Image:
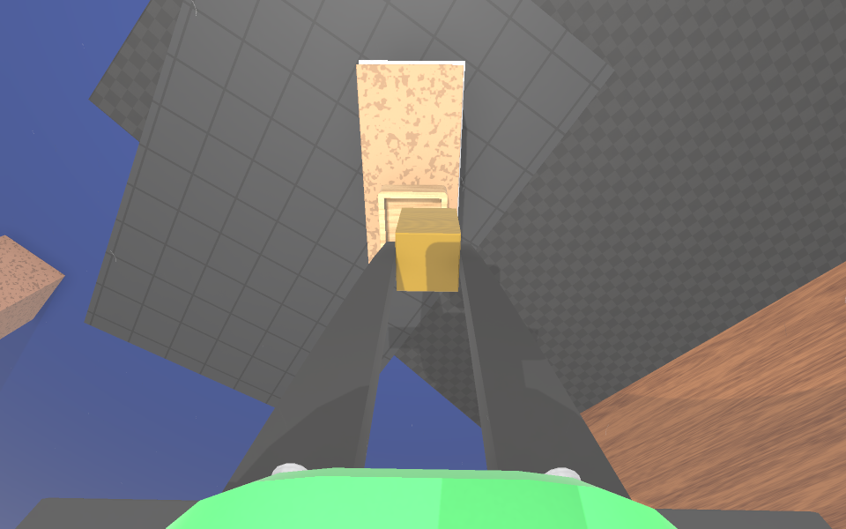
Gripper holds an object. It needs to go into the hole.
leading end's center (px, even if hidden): (428, 233)
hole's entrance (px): (412, 225)
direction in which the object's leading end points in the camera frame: [0.03, -0.41, 0.91]
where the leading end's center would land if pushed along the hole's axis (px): (428, 226)
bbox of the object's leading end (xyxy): [402, 208, 455, 257]
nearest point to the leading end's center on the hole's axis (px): (411, 232)
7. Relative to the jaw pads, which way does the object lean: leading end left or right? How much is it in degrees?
right, 1°
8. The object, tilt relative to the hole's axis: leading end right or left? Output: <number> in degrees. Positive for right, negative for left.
1
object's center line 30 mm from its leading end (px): (427, 258)
